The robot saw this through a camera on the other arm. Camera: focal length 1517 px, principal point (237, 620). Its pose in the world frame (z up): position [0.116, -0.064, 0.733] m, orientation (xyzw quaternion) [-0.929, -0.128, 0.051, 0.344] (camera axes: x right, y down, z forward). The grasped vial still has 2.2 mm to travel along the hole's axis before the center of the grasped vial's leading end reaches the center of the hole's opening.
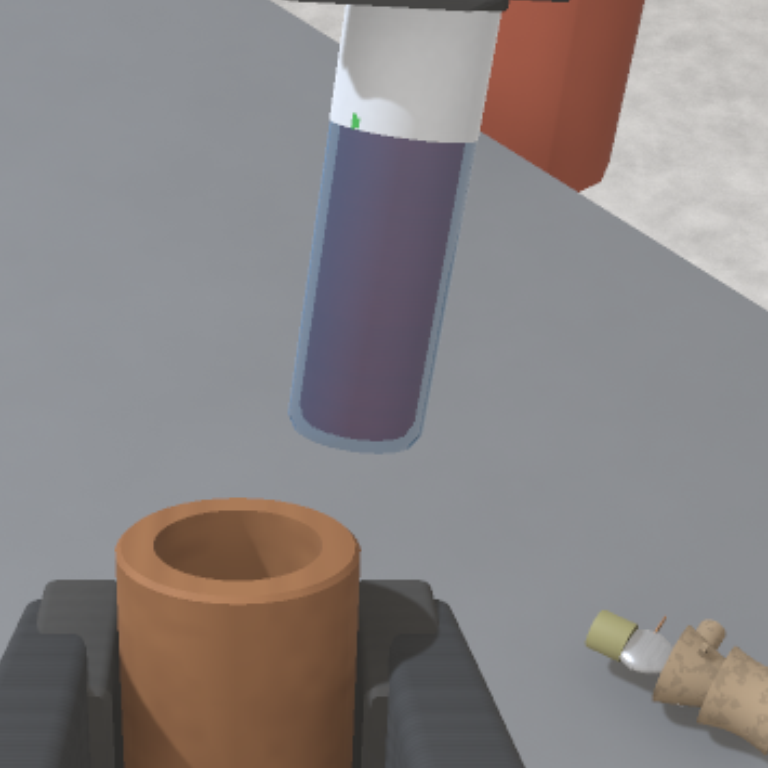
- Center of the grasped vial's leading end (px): (353, 432)
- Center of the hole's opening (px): (237, 543)
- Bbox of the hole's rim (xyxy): [153, 510, 322, 580]
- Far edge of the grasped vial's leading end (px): (351, 414)
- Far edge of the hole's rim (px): (241, 510)
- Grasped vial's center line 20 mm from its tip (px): (394, 181)
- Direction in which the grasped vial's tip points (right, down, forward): [-0.12, 0.90, 0.42]
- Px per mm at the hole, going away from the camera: 5.8
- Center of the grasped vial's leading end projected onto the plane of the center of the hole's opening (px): (352, 458)
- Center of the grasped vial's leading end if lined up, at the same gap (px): (237, 515)
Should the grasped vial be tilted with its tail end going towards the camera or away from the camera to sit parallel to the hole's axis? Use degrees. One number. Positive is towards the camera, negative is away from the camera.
2.6
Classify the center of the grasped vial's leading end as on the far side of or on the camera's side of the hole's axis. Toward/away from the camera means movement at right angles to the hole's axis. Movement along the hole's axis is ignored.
Far side
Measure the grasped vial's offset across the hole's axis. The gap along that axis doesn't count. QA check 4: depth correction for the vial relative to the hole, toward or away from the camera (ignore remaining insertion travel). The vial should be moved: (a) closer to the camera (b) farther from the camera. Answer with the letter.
a
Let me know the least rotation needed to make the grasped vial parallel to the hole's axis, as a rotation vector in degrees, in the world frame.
[4, -6, 3]
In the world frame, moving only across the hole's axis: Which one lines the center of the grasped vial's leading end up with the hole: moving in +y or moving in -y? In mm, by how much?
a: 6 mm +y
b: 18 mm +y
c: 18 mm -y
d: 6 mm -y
c
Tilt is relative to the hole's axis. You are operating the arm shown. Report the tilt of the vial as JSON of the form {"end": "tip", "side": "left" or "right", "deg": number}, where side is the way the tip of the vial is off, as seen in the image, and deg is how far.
{"end": "tip", "side": "left", "deg": 7.0}
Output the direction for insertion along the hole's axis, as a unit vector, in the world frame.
[0.10, -0.36, -0.93]
